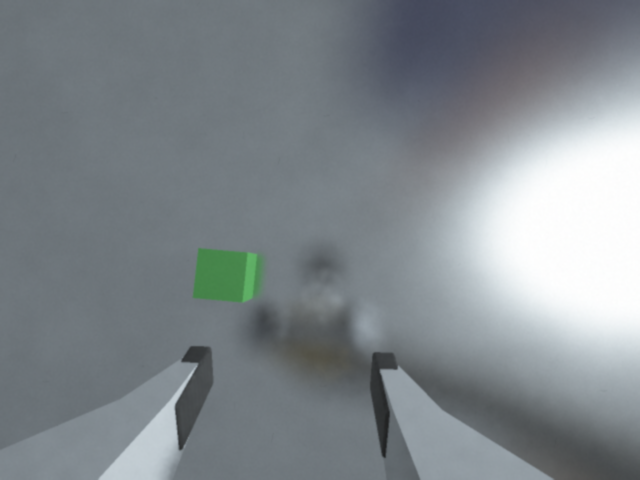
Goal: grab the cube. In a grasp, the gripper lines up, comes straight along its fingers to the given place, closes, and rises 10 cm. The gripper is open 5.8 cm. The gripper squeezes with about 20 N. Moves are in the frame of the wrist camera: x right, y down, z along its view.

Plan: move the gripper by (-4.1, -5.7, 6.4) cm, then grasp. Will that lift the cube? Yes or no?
No

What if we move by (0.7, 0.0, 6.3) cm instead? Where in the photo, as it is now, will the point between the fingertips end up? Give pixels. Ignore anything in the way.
(313, 326)

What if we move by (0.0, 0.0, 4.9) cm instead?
(299, 333)

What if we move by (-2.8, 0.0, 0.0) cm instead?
(215, 368)

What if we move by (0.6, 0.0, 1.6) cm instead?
(310, 353)
